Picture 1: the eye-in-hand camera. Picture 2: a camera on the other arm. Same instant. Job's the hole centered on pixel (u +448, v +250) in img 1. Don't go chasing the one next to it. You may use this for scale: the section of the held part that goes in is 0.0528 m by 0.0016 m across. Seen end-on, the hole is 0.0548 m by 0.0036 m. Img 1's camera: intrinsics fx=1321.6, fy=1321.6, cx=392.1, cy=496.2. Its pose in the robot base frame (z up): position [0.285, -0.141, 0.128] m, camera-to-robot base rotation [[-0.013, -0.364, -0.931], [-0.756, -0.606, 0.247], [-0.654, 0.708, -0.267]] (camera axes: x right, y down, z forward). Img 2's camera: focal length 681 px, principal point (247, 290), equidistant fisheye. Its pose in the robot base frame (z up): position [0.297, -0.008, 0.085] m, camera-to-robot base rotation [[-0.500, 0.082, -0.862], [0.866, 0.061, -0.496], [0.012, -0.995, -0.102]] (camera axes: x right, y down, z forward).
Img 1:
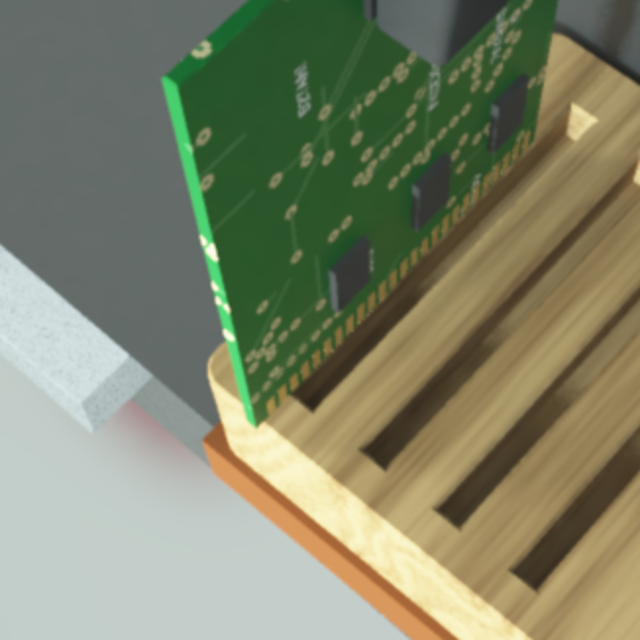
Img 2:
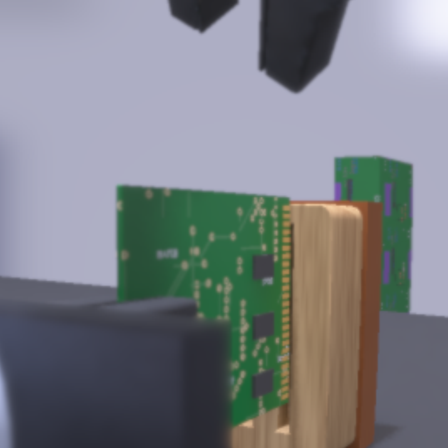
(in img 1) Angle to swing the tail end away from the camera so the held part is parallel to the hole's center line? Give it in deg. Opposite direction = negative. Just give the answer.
0.4
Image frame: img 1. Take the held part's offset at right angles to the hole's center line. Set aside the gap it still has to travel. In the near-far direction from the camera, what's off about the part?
It's too near the camera.
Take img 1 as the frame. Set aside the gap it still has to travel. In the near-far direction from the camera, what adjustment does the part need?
Move it farther from the camera.
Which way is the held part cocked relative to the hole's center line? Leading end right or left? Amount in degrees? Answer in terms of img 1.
Left, 0.5°
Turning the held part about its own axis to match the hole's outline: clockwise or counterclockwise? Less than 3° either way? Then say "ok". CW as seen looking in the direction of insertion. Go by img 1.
ok
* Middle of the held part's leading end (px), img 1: (396, 276)
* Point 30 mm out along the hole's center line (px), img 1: (458, 98)
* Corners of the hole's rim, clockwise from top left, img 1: (571, 106), (593, 121), (313, 409), (291, 391)
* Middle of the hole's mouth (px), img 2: (284, 330)
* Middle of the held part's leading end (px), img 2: (287, 301)
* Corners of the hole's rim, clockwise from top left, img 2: (280, 225), (292, 225), (288, 432), (276, 430)
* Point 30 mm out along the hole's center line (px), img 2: (222, 348)
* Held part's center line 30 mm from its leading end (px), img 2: (222, 314)
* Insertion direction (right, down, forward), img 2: [0.51, -0.08, 0.86]
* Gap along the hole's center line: 2.3 mm
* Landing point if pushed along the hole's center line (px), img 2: (291, 300)
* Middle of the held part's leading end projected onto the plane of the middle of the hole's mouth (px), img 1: (396, 285)
